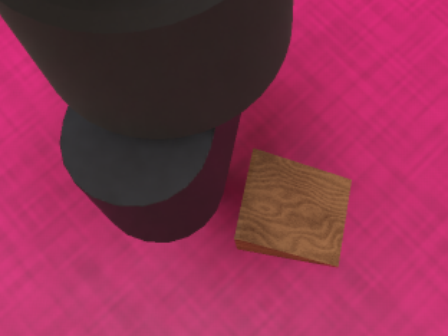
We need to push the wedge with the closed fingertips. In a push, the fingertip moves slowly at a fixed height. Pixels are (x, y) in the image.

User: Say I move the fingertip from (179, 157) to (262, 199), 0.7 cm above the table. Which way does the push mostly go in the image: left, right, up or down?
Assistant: right

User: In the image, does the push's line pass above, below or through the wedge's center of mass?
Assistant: Through it

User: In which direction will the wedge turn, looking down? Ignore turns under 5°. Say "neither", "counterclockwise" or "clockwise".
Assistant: neither
